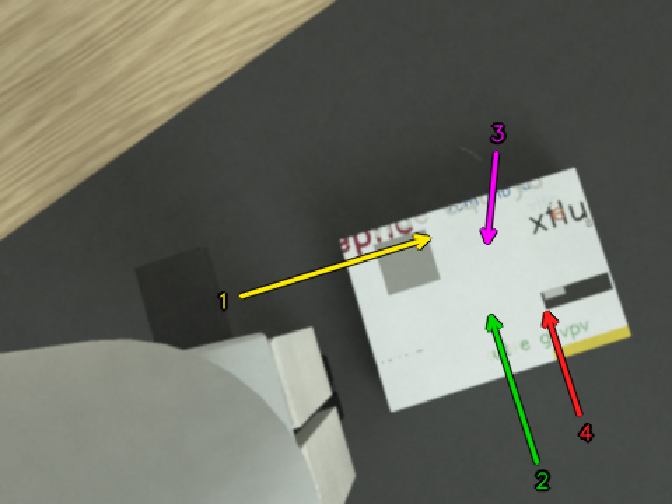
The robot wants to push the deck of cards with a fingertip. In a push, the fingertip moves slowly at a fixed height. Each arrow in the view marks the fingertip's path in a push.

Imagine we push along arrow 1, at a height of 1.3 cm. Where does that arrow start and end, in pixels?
From (241, 296) to (427, 238)

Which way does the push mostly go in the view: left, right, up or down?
right

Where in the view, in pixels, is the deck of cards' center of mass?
(482, 288)

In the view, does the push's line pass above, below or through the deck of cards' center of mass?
Above it

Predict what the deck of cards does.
It slides, and turns clockwise by about 15° (seen from above).
